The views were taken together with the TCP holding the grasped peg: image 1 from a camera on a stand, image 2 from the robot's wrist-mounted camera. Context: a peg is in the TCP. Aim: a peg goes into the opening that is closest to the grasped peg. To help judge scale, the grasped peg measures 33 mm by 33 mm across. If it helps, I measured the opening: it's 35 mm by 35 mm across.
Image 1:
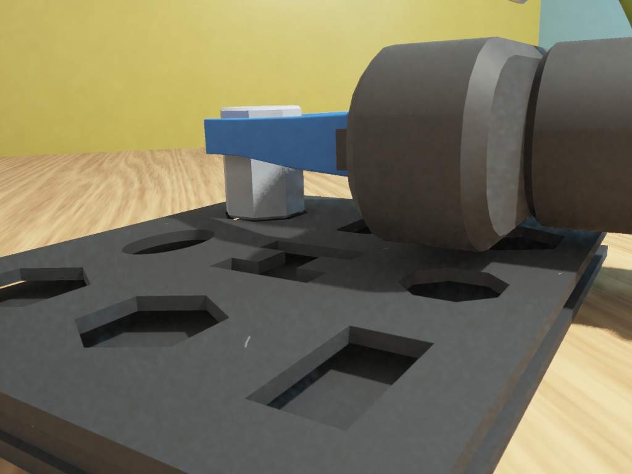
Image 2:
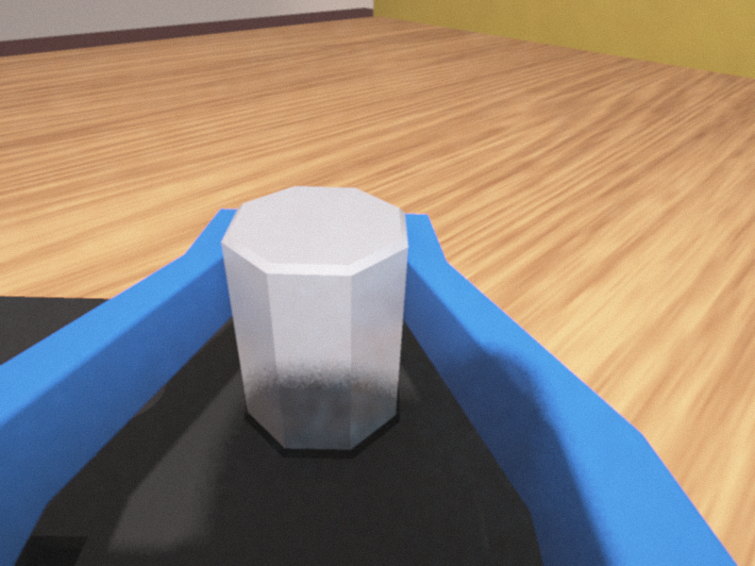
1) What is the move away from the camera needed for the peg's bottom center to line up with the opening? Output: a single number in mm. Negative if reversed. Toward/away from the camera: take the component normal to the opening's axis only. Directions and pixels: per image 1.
-0.1
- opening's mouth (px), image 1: (265, 212)
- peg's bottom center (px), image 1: (265, 212)
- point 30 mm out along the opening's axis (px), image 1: (262, 144)
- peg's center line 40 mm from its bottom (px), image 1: (260, 120)
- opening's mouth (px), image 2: (325, 395)
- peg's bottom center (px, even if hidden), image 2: (324, 394)
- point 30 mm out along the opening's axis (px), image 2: (321, 291)
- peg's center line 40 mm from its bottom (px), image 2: (319, 247)
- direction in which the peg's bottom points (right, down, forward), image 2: [-0.03, 0.83, 0.56]
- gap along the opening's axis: 0.2 mm
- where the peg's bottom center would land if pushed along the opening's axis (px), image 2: (324, 394)
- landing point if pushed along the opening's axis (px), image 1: (265, 212)
